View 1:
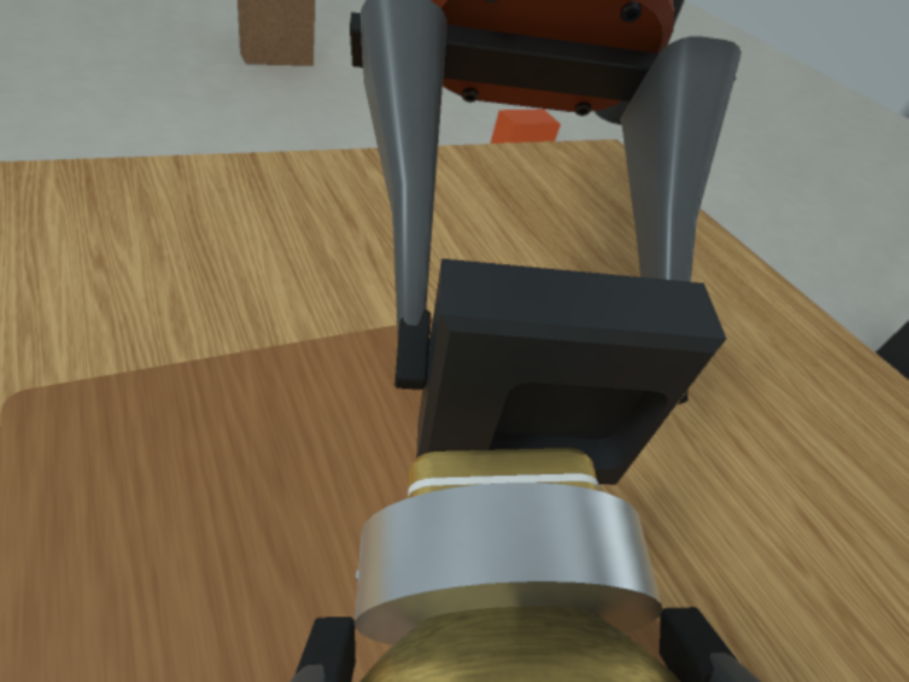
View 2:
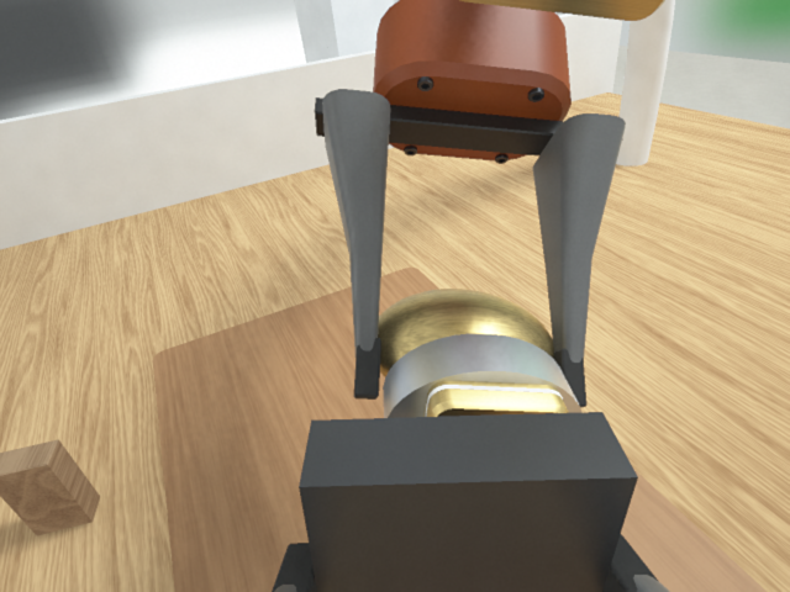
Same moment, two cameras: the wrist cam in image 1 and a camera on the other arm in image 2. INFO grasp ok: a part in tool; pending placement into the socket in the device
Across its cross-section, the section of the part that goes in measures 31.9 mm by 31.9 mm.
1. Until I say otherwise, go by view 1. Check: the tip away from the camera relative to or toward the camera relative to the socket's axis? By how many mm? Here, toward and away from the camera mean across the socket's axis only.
5.7 mm toward

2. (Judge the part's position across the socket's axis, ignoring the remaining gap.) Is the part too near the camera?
Yes

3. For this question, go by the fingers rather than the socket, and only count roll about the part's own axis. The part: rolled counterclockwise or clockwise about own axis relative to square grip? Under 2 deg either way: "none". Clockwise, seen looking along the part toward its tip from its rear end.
none

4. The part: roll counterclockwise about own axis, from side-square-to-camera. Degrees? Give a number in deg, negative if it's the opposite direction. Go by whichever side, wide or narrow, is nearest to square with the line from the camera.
-6

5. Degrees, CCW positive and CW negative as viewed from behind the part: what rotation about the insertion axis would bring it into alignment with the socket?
-7°

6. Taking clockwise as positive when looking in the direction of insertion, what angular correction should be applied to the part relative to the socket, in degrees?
7°

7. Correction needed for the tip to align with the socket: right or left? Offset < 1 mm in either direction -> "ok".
right

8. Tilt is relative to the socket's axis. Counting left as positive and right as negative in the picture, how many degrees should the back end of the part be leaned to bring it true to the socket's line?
2°

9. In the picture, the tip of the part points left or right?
left

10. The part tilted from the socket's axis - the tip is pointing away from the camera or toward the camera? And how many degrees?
1 deg away
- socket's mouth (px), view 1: [571, 430]
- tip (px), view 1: [496, 490]
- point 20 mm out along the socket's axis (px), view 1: [585, 522]
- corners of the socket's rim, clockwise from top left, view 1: [512, 380], [675, 392], [618, 471], [483, 462]
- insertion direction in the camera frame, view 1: [0.00, -0.76, 0.65]
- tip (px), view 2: [491, 458]
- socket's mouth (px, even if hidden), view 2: [423, 520]
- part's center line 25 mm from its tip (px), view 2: [472, 386]
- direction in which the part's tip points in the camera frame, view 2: [0.05, 0.51, -0.86]
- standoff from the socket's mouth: 15.0 mm
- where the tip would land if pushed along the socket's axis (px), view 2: [505, 514]
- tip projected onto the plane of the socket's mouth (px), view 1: [492, 423]
